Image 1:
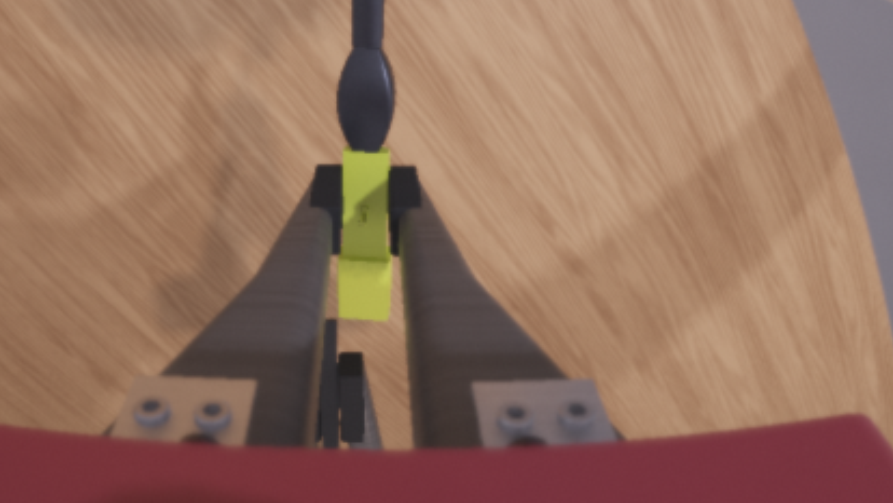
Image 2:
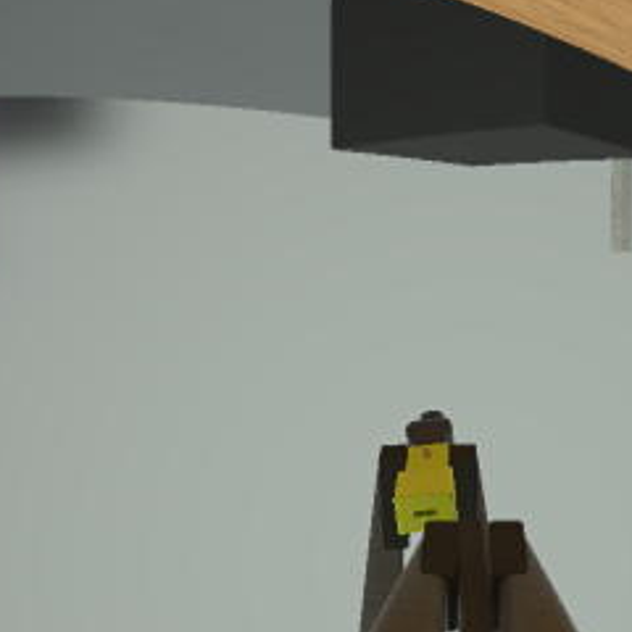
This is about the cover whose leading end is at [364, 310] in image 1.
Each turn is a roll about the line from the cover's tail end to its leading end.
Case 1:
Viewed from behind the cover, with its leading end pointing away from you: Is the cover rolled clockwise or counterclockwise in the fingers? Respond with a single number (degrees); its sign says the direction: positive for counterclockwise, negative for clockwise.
-6
